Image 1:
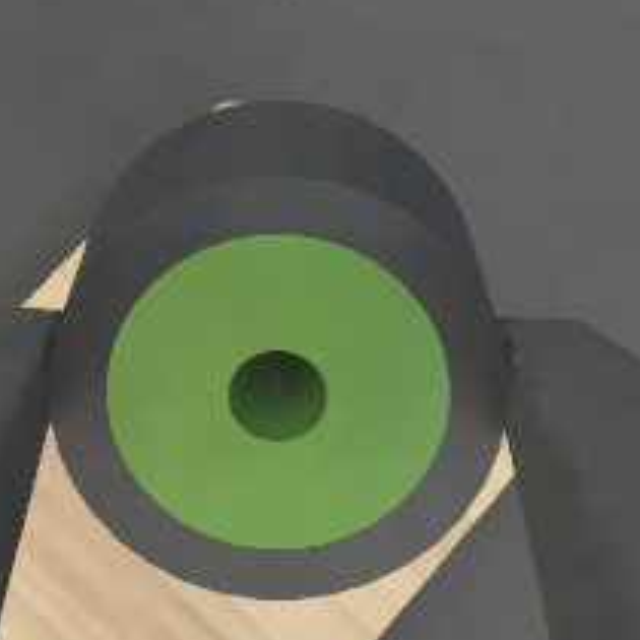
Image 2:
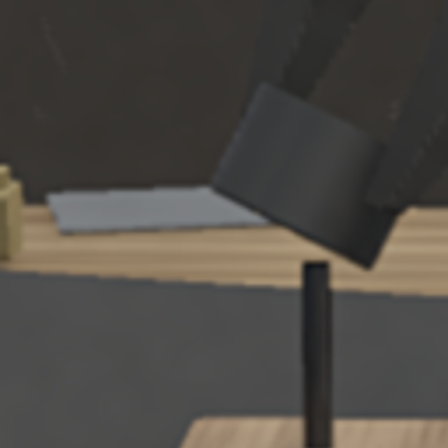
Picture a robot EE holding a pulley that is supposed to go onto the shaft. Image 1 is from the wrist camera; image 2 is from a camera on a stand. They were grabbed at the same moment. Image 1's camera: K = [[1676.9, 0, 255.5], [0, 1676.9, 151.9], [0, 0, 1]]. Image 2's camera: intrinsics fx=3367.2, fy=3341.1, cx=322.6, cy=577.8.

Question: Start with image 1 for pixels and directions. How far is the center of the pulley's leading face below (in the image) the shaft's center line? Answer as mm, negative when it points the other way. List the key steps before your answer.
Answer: Leading end at (279, 288), shaft at (327, 416)
Gap along the axis ≈ 7.7 mm
Pushed straight on, it lands at (264, 299)
Its miss has a component of 115.8 px toward the top of the picture
Scale that way ≈ 11.75 px/mm
Offset = 115.8 / 11.75 = 9.9 mm
Final answer: -9.9

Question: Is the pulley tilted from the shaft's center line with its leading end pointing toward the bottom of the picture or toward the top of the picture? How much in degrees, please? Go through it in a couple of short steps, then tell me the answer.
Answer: Leading end at (279, 288)
20 mm back along its center line: (277, 391)
If it were straight, that would be at (326, 252)
The difference has a component of 136.2 px toward the bottom of the picture
At about 14.31 px/mm, that's 136.2 / 14.31 = 9.5 mm
Its back end leans asin(9.5 / 20) = 28° that way, so its leading end points toward the top of the picture
Final answer: Up, 28°
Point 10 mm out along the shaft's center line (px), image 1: (352, 409)
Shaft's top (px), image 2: (315, 263)
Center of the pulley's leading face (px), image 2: (289, 231)
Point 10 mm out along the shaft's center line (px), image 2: (314, 207)
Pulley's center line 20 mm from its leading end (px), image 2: (341, 129)
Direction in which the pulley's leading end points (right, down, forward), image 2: [-0.46, 0.88, 0.09]
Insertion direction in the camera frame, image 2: [0.01, 0.96, 0.28]
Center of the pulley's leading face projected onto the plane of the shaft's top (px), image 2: (289, 274)
